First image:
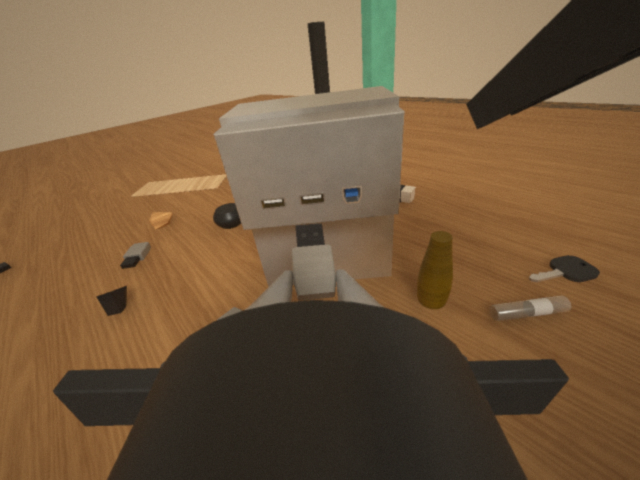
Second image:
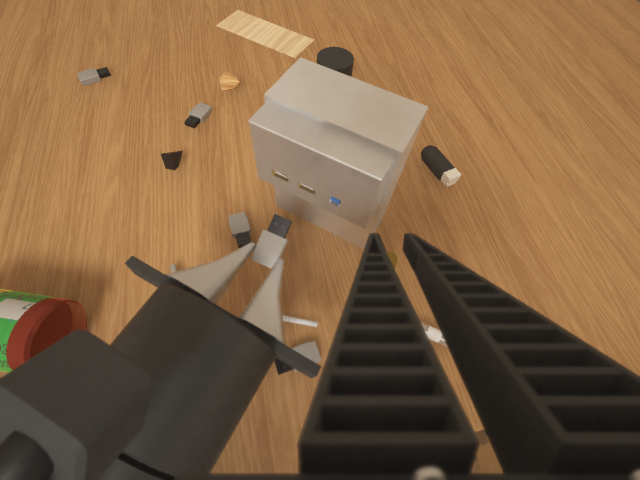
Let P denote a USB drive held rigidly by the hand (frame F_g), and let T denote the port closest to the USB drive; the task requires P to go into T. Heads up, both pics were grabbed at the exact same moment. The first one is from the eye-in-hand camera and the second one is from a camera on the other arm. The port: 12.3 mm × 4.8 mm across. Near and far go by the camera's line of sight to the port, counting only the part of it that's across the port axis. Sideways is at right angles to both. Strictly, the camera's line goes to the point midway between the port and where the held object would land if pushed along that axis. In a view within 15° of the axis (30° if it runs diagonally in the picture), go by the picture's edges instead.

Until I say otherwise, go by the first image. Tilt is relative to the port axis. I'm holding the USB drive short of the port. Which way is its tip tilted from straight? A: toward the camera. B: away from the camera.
A
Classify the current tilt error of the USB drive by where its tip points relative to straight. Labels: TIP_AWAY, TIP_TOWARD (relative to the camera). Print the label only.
TIP_TOWARD
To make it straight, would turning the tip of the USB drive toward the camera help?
No
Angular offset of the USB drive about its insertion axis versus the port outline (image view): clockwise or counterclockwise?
clockwise
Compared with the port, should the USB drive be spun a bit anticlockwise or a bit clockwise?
anticlockwise
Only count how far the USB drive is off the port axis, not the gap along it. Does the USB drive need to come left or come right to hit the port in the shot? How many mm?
Right, 1.4 mm
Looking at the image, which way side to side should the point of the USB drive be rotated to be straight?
Right
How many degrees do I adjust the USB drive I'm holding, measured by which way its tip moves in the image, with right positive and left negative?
7°
